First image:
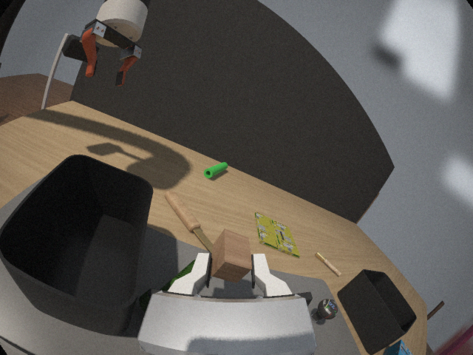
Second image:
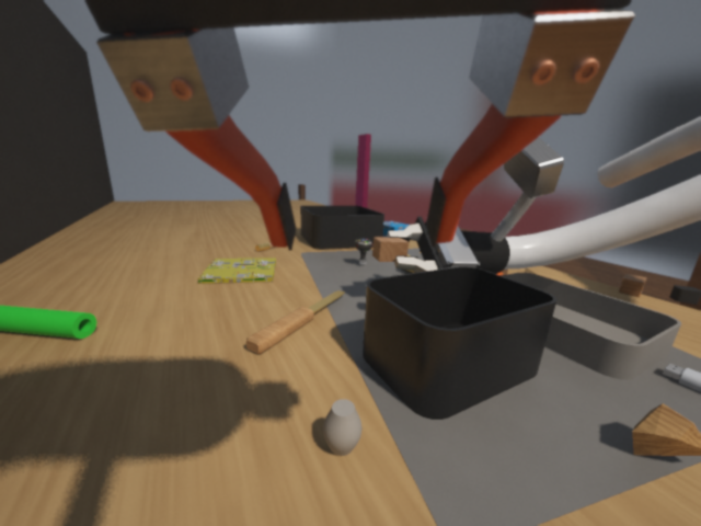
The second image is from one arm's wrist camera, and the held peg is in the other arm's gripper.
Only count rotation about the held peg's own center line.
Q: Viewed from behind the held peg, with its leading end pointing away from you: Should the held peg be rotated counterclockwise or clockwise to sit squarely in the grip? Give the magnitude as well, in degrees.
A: 31 degrees counterclockwise
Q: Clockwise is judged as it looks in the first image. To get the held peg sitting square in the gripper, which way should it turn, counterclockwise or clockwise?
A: counterclockwise
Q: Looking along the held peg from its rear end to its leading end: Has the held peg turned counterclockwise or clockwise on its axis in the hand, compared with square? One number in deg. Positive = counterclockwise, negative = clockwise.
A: -31
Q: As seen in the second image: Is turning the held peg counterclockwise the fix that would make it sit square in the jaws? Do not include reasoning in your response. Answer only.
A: no
